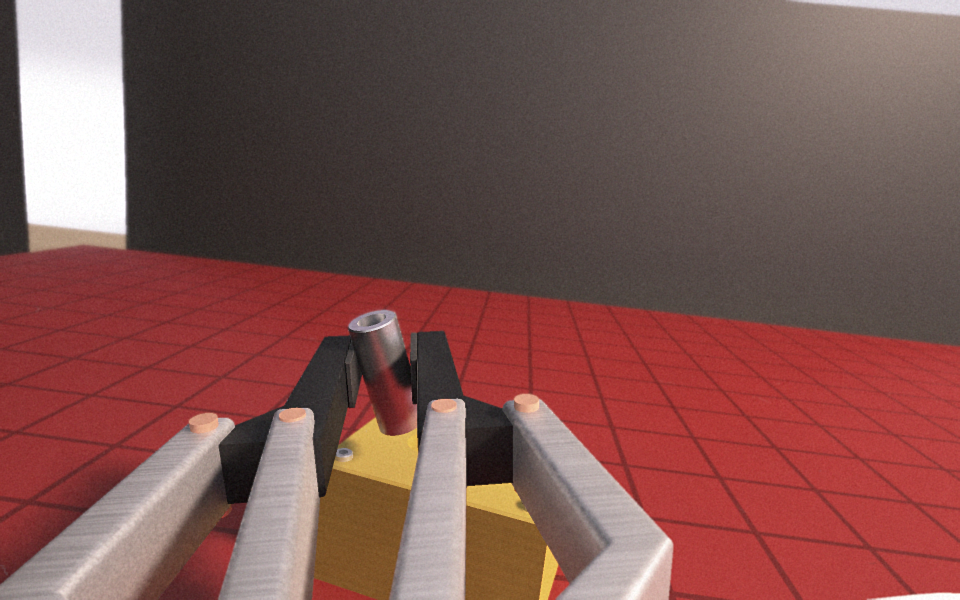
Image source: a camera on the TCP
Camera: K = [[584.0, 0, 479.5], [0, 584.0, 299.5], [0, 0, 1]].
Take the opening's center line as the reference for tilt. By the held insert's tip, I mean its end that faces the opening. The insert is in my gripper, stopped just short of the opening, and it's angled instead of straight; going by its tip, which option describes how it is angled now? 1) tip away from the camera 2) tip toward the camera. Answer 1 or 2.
1

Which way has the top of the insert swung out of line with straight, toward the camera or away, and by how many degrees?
Toward the camera, 9°

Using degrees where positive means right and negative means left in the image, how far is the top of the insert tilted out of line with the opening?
-18°

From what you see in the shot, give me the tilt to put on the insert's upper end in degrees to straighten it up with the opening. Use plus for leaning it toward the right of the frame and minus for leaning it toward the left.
18°

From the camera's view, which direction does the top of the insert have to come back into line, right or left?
Right

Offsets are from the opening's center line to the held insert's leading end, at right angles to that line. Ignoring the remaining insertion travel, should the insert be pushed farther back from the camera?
Yes.

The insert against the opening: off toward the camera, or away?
toward the camera

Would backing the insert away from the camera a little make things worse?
No

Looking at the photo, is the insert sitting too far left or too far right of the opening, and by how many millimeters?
Too far left, 8.4 mm
